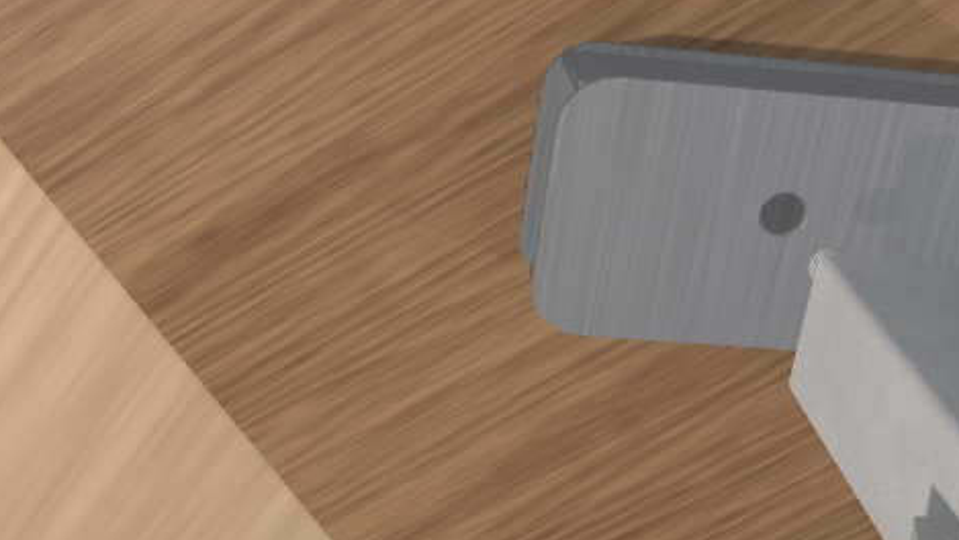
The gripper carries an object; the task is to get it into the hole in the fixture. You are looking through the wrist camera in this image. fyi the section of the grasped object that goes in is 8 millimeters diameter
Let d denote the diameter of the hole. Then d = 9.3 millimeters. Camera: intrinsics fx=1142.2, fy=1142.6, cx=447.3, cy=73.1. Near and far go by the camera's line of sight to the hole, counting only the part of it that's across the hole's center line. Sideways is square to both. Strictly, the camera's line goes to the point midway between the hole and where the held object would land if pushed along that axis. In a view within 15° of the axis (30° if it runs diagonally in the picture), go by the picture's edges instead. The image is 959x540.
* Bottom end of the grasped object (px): (828, 265)
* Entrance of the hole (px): (783, 215)
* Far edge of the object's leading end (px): (839, 279)
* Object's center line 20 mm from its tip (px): (872, 322)
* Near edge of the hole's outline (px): (771, 199)
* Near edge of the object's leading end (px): (818, 251)
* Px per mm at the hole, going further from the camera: 4.2
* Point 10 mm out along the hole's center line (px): (800, 237)
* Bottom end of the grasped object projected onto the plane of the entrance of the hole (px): (784, 207)
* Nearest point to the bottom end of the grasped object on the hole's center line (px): (827, 273)
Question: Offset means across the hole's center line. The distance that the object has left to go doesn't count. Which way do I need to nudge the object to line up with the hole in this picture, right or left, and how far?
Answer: Left, 1.1 mm
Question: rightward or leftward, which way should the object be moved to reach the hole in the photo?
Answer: leftward
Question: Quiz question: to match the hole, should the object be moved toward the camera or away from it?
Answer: Away from it
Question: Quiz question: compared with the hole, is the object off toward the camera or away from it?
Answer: Toward it
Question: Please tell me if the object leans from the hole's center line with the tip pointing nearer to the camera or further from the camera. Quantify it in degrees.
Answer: 0 degrees
